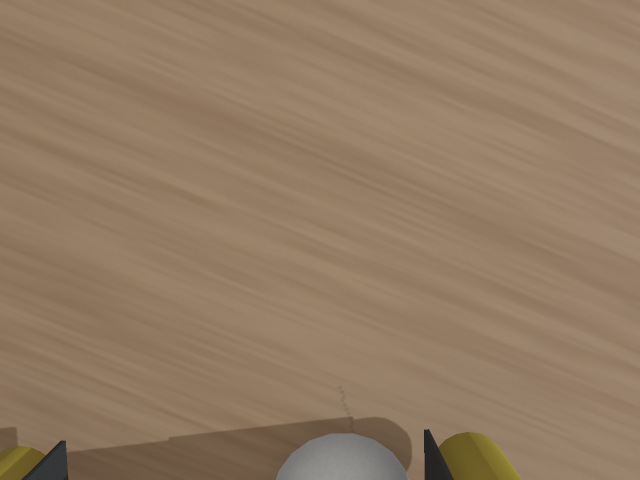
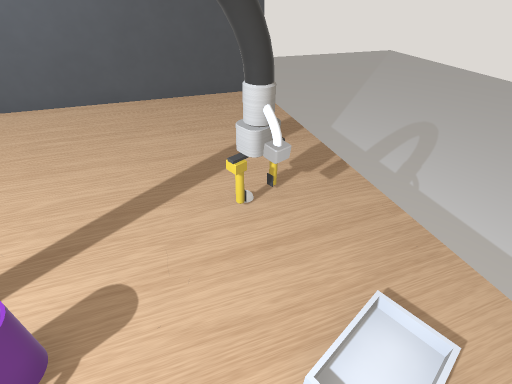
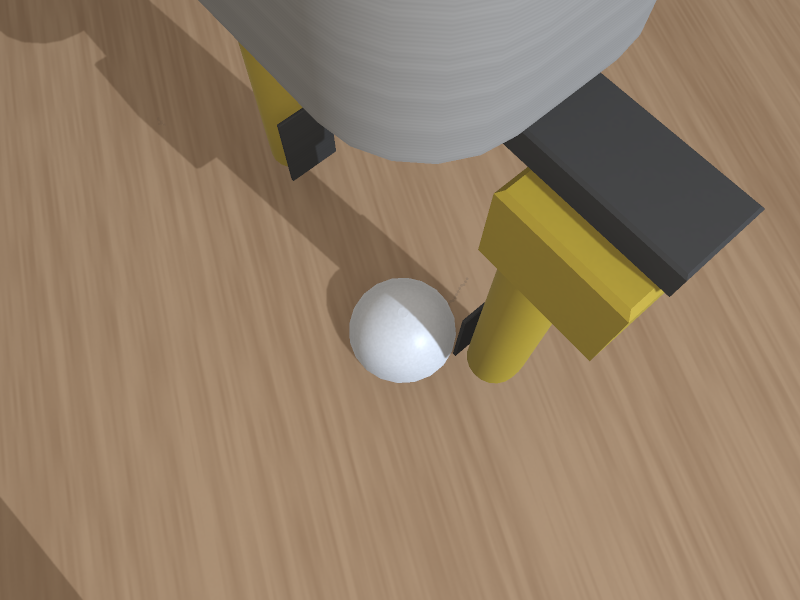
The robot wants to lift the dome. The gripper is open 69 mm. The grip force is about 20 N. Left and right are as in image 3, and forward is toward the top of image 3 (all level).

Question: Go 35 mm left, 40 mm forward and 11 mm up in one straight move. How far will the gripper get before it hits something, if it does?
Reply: About 7 mm
